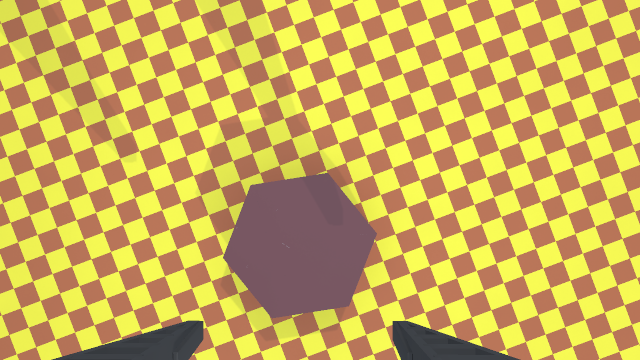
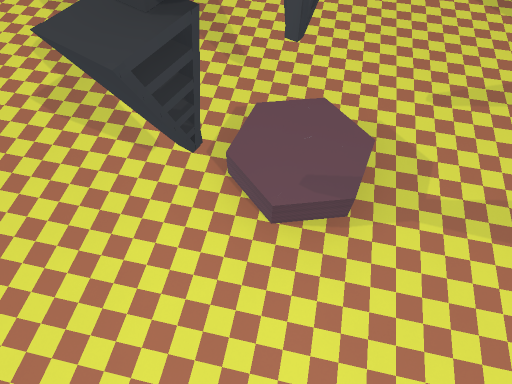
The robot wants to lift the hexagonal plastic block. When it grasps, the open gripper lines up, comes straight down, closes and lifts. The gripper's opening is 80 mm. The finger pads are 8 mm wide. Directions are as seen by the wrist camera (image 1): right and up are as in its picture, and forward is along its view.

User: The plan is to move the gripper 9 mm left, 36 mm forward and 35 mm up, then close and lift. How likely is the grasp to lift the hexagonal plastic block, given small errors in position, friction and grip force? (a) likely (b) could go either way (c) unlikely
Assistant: c

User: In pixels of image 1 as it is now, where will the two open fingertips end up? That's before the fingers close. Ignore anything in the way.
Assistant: (207, 235) and (362, 235)

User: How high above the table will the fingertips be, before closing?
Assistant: 6 mm
